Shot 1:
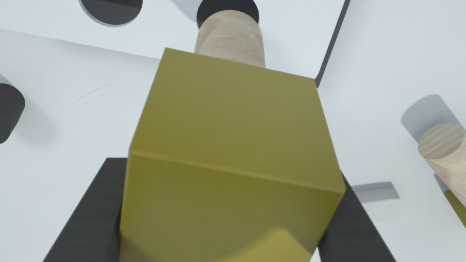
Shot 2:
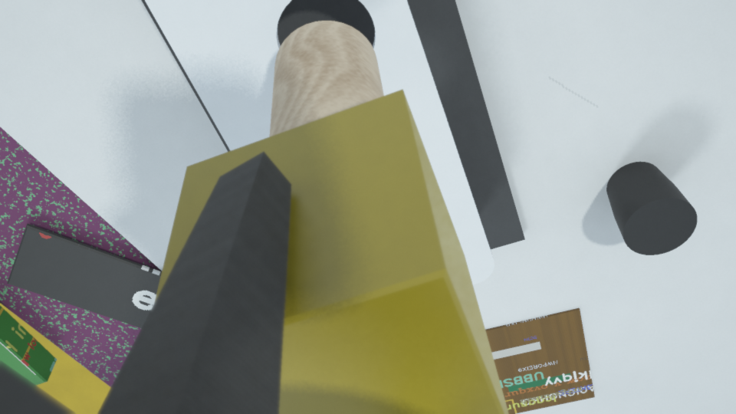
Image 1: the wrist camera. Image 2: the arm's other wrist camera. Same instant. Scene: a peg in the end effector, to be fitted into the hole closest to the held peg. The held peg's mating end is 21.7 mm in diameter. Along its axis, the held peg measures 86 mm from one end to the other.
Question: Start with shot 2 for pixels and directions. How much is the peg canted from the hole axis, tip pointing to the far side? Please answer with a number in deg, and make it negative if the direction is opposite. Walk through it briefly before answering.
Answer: Tip at x=326, y=69
50 mm back along its center line: x=335, y=217
If it were straight, that would be at x=320, y=211
The difference has a component of 5.1 px to the far side
At about 5.23 px/mm, that's 5.1 / 5.23 = 1.0 mm
Its back end leans asin(1.0 / 50) = 1° that way, so its tip points to the near side
Answer: -1
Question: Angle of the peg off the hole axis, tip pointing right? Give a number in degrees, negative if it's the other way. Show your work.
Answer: Tip at x=326, y=69
50 mm back along its center line: x=335, y=217
If it were straight, that would be at x=320, y=211
The difference has a component of 14.5 px right
At about 6.56 px/mm, that's 14.5 / 6.56 = 2.2 mm
Its back end leans asin(2.2 / 50) = 3° that way, so its tip points left
Answer: -3
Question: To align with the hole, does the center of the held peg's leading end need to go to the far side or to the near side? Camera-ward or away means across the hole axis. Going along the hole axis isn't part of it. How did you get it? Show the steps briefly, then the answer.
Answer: Shot 2: tip at x=326, y=69, hole at x=326, y=37
Shot 1: tip at x=230, y=42, hole at x=227, y=20
Let g be the gap along the axis, d the offset away from shot 2's camera, and s the offset to the right in shot 2
s ≈ 0.4 mm
In shot 2 it looks 6.7 mm out along the axis: 0.38 g + 0.92 d = 6.7
In shot 1 it looks 7.1 mm out along the axis: 0.32 g - 0.59 d + 0.74 s = 7.1
Solving: g = 19.7 mm, d = -0.9 mm
Answer: far side
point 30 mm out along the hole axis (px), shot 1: x=229, y=52
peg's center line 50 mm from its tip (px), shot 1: x=224, y=126
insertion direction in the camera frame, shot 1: [-0.02, -0.55, 0.84]
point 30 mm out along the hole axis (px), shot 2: x=323, y=96
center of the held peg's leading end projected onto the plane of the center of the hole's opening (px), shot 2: x=327, y=33
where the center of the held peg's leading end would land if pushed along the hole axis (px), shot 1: x=229, y=22
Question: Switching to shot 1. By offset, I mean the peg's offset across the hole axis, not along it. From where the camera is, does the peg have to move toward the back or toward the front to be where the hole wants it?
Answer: front
